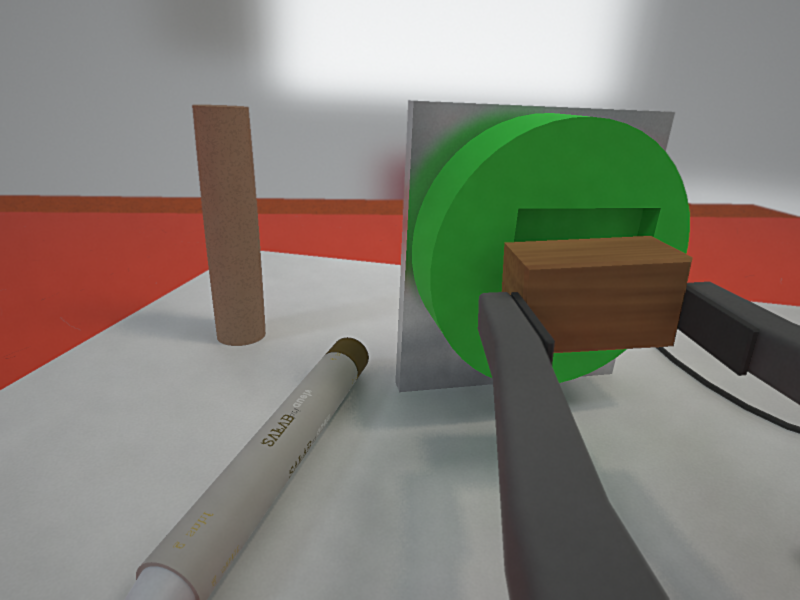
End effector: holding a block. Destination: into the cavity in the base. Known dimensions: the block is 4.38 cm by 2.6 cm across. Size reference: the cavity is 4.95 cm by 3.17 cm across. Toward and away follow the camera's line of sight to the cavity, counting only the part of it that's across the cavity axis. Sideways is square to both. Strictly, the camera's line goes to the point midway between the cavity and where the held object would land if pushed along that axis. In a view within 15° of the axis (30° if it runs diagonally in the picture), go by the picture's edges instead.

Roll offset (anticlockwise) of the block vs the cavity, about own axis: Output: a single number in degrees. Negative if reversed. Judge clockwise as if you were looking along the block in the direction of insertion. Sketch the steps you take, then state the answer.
Across its leading end, its midline runs from (568, 315) to (576, 241)
Matched to the cavity, that would run from (565, 315) to (579, 241)
So it's rolled about 4° anticlockwise
Answer: +4
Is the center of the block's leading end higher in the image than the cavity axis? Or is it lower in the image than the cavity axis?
lower
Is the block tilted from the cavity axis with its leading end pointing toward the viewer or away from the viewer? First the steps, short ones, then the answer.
Leading end at (572, 279)
20 mm back along its center line: (600, 305)
If it were straight, that would be at (611, 305)
The difference has a component of 7.8 px toward the viewer
At about 2.94 px/mm, that's 7.8 / 2.94 = 2.7 mm
Its back end leans asin(2.7 / 20) = 8° that way, so its leading end points away from the viewer
Answer: away
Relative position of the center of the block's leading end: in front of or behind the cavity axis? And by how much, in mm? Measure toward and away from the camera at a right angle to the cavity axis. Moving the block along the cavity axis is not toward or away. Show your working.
Leading end at (572, 279), cavity at (582, 257)
Gap along the axis ≈ 9.2 mm
Pushed straight in, it lands at (557, 269)
Its miss has a component of 13.8 px toward the viewer
Scale that way ≈ 2.57 px/mm
Offset = 13.8 / 2.57 = 5.4 mm
Answer: in front, 5.4 mm
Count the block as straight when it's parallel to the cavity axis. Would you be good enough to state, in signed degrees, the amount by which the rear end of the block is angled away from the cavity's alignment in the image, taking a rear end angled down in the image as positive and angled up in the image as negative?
+4°
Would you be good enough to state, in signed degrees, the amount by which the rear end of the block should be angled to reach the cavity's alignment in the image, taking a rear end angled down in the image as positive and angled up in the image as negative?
-4°
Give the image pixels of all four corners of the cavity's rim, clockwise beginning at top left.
(518, 208), (660, 207), (638, 298), (505, 305)
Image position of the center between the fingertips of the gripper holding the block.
(595, 307)
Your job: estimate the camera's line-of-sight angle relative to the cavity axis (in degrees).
37 degrees
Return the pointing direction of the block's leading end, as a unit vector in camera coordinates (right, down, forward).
[-0.06, -0.39, 0.92]
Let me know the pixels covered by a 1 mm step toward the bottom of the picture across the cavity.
3.2
